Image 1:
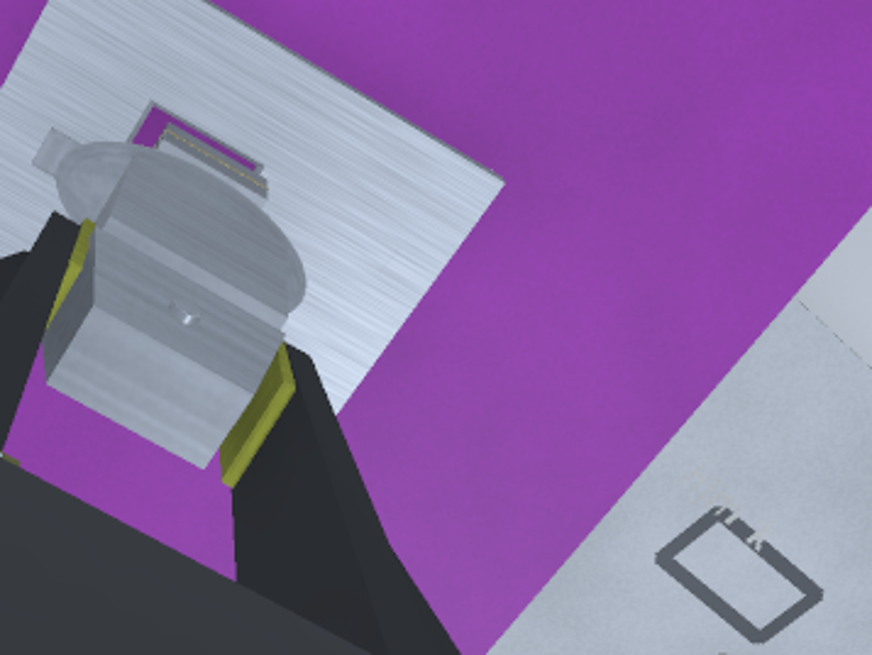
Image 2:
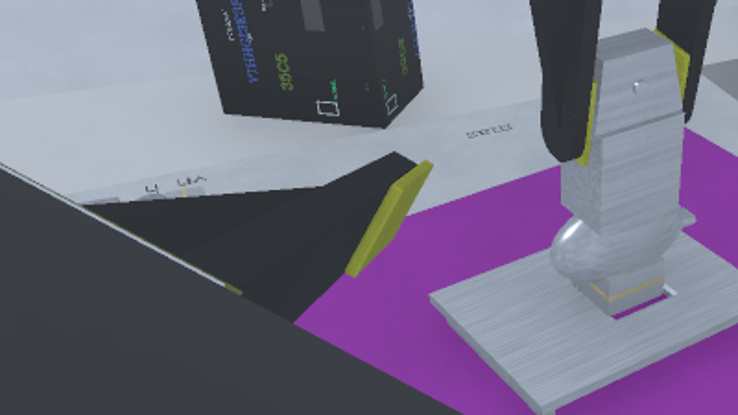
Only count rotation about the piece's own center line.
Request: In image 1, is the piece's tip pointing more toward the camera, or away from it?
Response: away

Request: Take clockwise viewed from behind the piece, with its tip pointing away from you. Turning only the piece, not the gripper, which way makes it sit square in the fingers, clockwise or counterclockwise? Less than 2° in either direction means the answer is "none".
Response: none
